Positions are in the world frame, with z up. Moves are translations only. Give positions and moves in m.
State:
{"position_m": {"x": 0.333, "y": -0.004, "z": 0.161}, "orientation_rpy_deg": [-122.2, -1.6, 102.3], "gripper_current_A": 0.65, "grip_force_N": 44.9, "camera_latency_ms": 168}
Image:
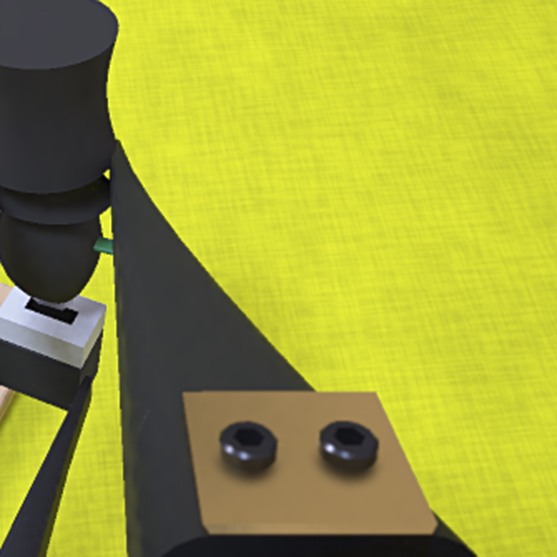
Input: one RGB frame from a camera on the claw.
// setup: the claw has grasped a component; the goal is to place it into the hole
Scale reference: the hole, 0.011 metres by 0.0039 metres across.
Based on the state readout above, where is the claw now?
{"x": 0.333, "y": -0.004, "z": 0.161}
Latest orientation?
[-122.2, -1.6, 102.3]
